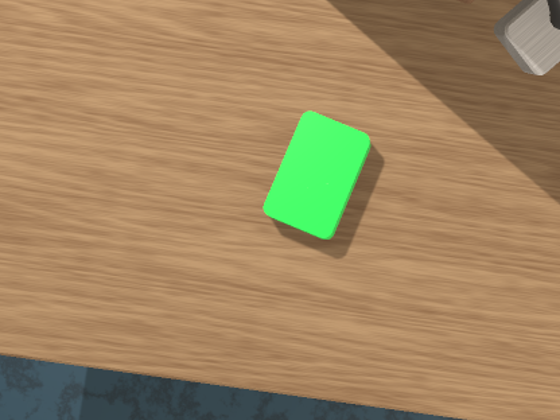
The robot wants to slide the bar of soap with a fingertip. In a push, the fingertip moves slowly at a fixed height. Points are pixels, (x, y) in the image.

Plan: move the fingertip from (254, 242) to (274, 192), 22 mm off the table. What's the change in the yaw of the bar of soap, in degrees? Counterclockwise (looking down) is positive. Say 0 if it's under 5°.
-13

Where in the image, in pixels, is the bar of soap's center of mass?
(317, 176)

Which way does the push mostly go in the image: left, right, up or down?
up
